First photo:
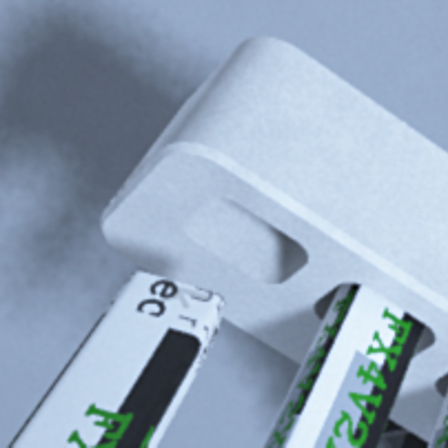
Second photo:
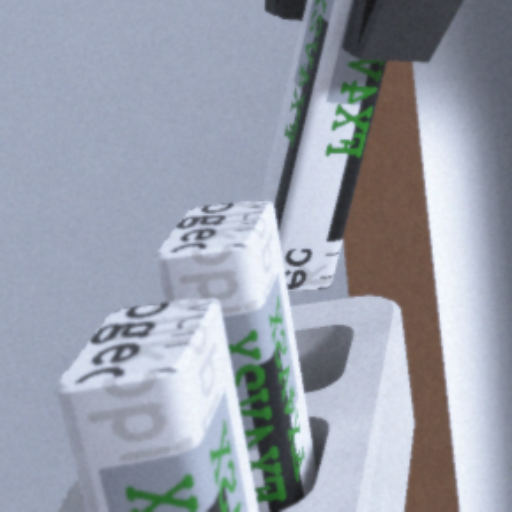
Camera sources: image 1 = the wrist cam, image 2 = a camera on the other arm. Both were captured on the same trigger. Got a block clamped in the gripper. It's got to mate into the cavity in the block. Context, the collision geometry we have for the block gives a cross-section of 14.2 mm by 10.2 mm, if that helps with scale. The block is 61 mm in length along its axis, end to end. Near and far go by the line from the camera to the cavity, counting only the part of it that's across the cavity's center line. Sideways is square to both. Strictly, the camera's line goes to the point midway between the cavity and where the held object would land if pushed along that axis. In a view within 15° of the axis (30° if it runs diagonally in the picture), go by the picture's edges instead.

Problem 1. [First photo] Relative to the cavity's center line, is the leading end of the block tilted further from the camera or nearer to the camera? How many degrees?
18 degrees further
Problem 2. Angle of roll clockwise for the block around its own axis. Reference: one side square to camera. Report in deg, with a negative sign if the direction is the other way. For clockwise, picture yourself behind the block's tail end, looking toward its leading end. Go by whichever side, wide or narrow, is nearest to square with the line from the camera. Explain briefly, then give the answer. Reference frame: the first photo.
Across its leading end, its midline runs from [129, 294] to [217, 319]
Square to the camera, that would run from [132, 286] to [214, 327]
So it's rolled about 14° anticlockwise
Answer: -14
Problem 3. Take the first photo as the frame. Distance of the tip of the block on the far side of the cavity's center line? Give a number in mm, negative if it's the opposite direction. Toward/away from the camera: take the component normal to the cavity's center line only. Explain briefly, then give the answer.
The first photo: leading end at [173, 307], cavity at [245, 241]
The second photo: leading end at [288, 272], cavity at [298, 360]
Let g be the gap along the axis, d the offset away from the first photo's camera, and s the offset to the right in the first photo
s ≈ -4.2 mm
In the first photo it looks 12.2 mm out along the axis: 0.86 g + 0.51 d + 0.01 s = 12.2
In the second photo it looks 0.6 mm across the axis (right is positive): -1.0 d - 0.08 s = 0.6
Solving: g = 14.4 mm, d = -0.3 mm
Answer: -0.3
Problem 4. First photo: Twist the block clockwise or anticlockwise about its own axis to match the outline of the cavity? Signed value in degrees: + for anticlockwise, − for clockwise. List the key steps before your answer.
Across its leading end, its midline runs from [129, 294] to [217, 319]
Matched to the cavity, that would run from [136, 282] to [210, 331]
So it's rolled about 23° anticlockwise
Answer: -23
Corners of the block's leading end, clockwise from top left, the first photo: [135, 270], [224, 295], [211, 343], [123, 318]
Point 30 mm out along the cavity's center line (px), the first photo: [138, 421]
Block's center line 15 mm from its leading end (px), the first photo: [125, 384]
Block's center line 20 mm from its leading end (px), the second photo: [315, 160]
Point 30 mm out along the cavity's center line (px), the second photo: [272, 196]
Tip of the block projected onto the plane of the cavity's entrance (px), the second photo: [300, 346]
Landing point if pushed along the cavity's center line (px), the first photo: [222, 229]
